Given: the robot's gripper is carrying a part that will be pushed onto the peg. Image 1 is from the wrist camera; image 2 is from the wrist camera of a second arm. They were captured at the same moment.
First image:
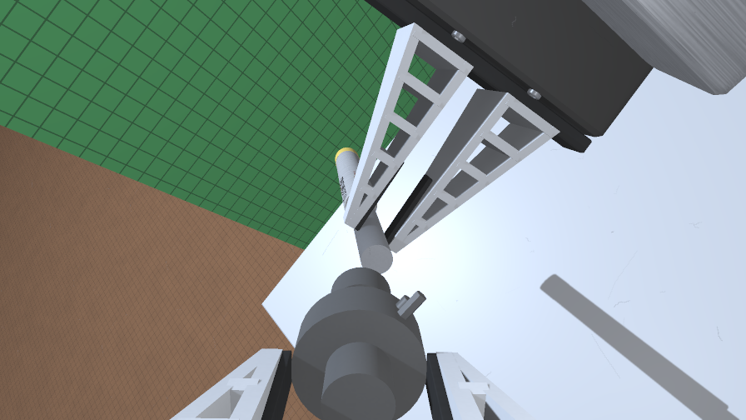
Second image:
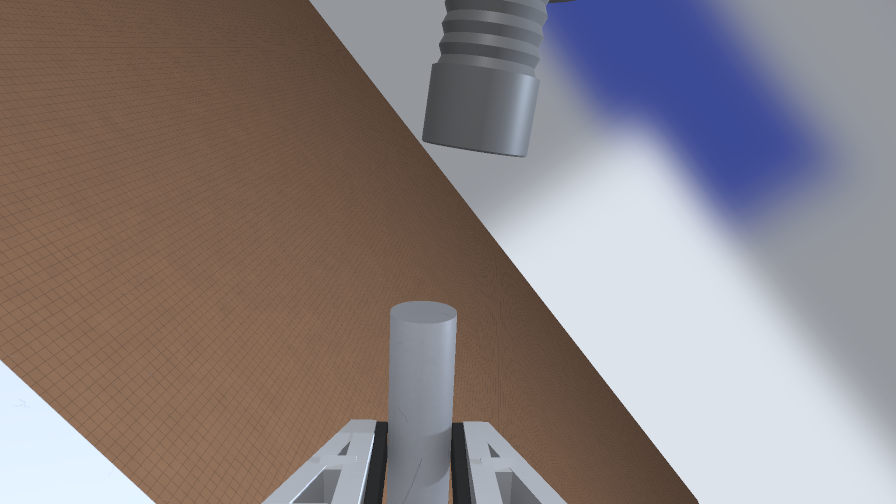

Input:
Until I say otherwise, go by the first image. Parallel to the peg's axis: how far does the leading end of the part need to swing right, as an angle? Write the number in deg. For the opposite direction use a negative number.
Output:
-4.9

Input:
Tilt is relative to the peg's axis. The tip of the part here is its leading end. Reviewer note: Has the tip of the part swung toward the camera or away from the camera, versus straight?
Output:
The tip has swung 4.0° away from the camera.

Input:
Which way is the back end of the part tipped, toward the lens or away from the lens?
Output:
Toward the lens

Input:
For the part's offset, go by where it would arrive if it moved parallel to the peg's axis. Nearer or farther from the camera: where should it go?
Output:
farther

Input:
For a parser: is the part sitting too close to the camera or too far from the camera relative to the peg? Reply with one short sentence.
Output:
It is too close to the camera.

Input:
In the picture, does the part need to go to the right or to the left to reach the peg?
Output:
It needs to go to the right.

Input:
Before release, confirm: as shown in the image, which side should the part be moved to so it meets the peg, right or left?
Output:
Right
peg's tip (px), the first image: x=376, y=259
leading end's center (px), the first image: x=360, y=294
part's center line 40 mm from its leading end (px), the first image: x=358, y=378
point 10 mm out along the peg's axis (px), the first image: x=380, y=272
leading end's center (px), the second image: x=473, y=149
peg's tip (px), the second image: x=423, y=311
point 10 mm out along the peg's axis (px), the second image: x=425, y=254
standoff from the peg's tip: 27.2 mm
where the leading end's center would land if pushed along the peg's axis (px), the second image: x=465, y=306
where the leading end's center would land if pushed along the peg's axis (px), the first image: x=353, y=257

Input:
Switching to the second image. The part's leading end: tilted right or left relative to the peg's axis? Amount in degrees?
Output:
left, 6.2°

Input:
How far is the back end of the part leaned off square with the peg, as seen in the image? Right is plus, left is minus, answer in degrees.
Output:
6.2°

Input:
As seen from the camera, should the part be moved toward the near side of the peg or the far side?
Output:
near

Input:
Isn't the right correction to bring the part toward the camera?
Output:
Yes
